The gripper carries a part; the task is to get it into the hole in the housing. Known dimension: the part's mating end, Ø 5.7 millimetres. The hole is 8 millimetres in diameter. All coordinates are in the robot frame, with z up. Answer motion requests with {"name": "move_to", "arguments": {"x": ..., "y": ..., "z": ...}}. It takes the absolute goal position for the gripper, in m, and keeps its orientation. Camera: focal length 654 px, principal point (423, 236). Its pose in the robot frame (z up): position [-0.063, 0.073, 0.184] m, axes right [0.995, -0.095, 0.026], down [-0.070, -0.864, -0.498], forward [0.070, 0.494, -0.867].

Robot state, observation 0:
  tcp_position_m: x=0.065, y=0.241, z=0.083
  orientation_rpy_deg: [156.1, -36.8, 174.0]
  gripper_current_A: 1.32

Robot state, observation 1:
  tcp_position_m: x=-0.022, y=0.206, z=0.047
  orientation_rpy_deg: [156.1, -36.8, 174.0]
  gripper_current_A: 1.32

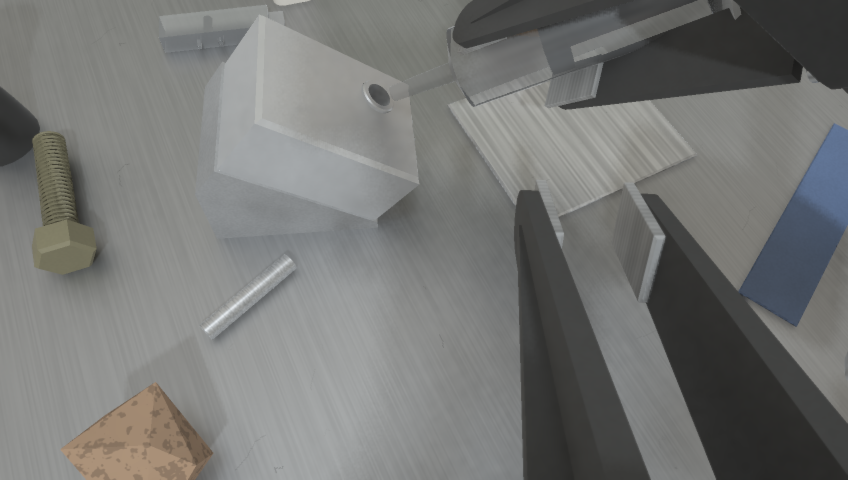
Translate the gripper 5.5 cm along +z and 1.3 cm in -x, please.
{"name": "move_to", "arguments": {"x": -0.035, "y": 0.206, "z": 0.102}}
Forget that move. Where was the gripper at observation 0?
x=0.065, y=0.241, z=0.083
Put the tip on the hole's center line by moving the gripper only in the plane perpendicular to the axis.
{"name": "move_to", "arguments": {"x": -0.024, "y": 0.207, "z": 0.048}}
